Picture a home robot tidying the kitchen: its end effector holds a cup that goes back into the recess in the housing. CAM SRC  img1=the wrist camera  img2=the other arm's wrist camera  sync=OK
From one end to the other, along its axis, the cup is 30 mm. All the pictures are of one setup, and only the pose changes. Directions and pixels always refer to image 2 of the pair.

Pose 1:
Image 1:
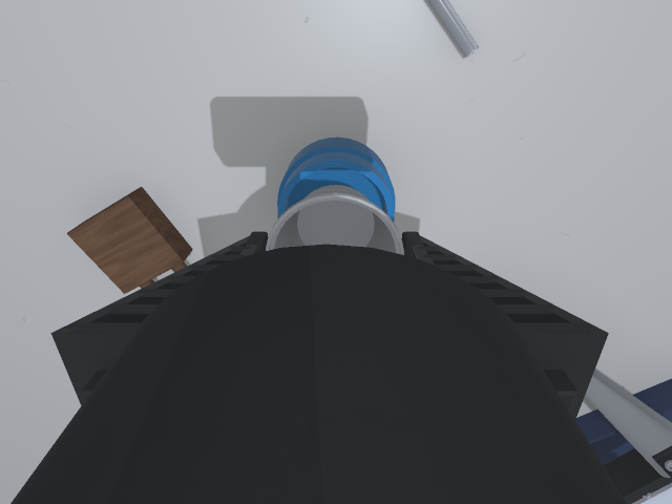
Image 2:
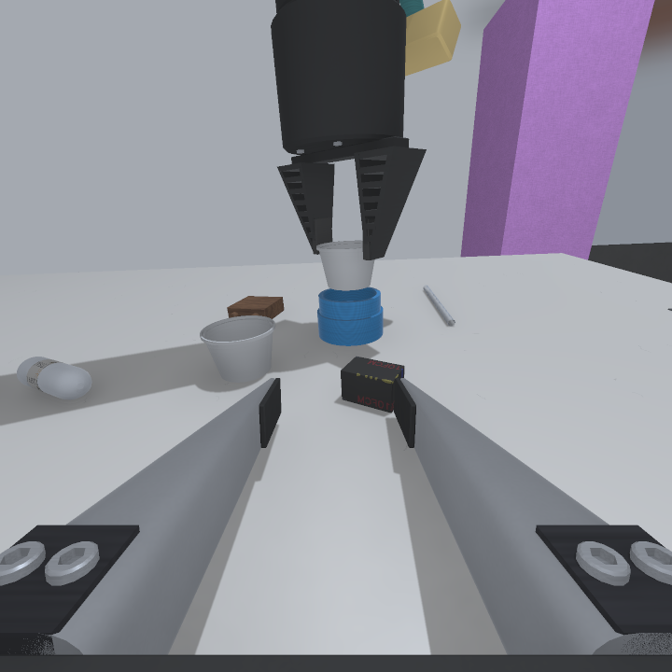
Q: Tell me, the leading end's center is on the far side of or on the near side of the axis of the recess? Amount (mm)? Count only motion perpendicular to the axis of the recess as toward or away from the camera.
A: 0.0 mm
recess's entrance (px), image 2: x=349, y=293

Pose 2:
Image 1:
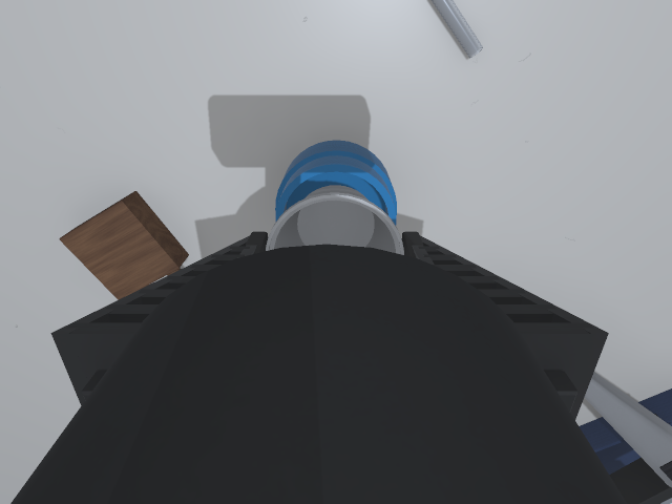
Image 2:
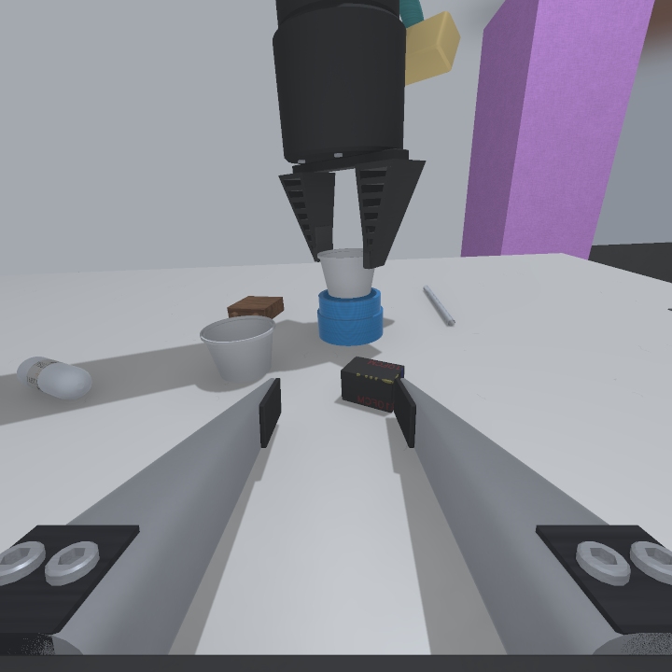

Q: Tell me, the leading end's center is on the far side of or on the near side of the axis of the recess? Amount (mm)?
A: 0.0 mm
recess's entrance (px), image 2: x=349, y=293

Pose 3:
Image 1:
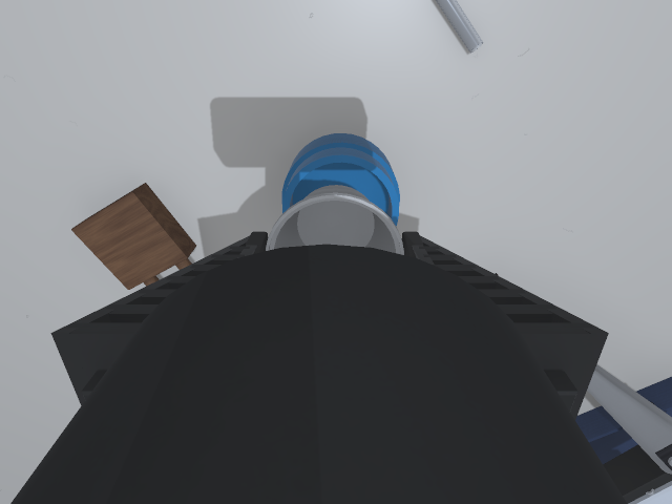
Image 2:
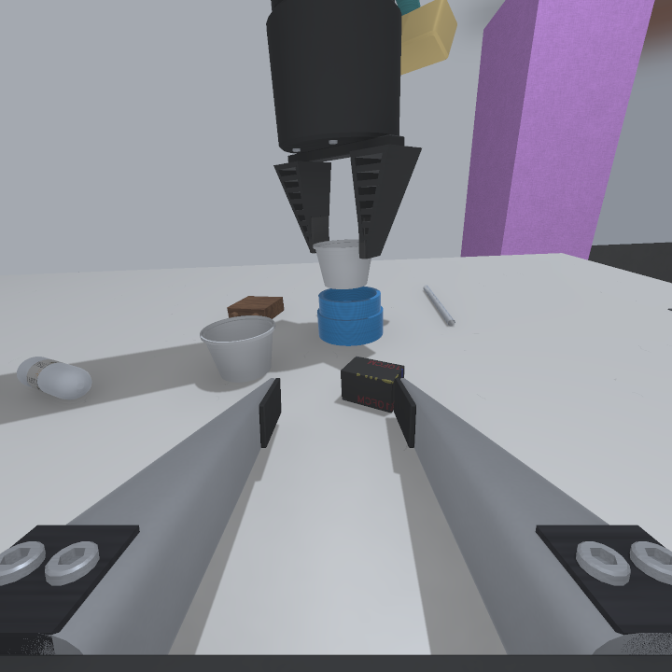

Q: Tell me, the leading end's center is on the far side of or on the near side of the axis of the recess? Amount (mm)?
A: 0.2 mm to the far side
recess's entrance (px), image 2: x=349, y=293

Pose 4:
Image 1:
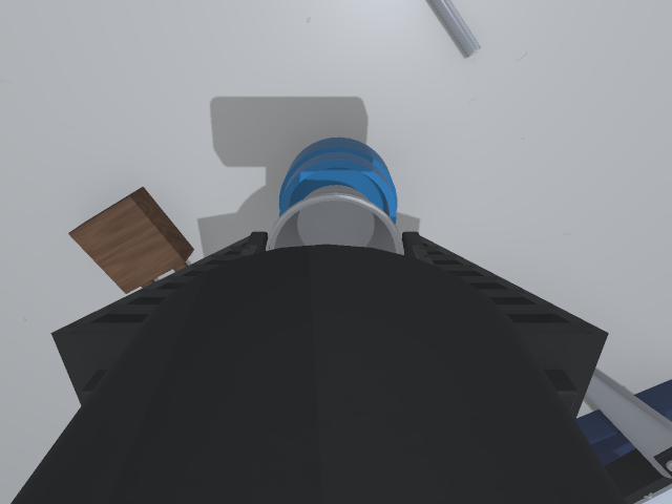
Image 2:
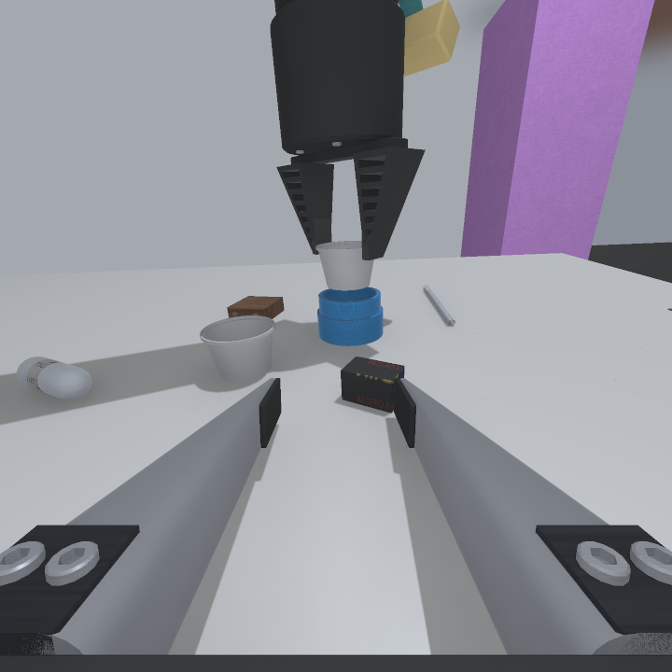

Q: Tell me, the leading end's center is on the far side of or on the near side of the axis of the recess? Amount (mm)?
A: 0.5 mm to the far side
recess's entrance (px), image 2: x=349, y=293

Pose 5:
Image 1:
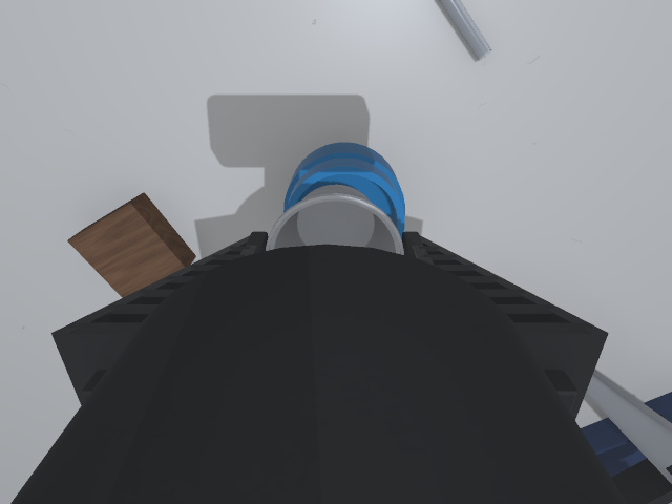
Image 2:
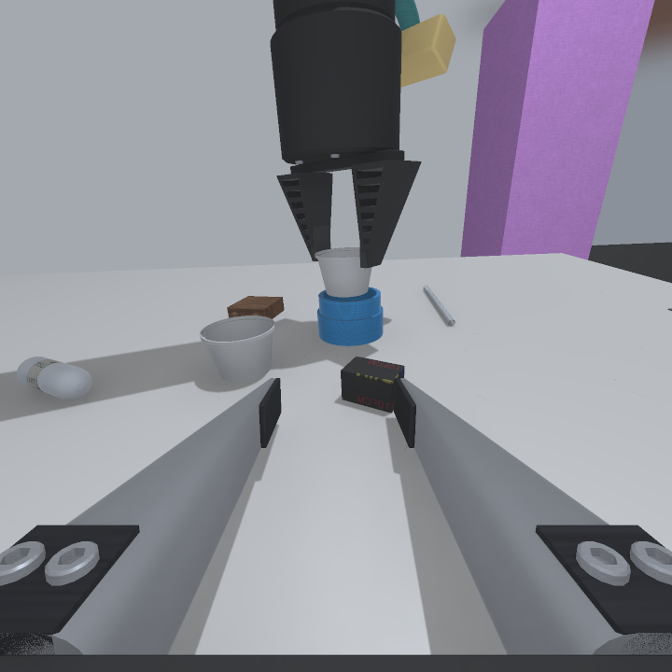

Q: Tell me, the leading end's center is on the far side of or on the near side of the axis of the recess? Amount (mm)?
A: 3.4 mm to the far side
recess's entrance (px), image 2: x=349, y=293
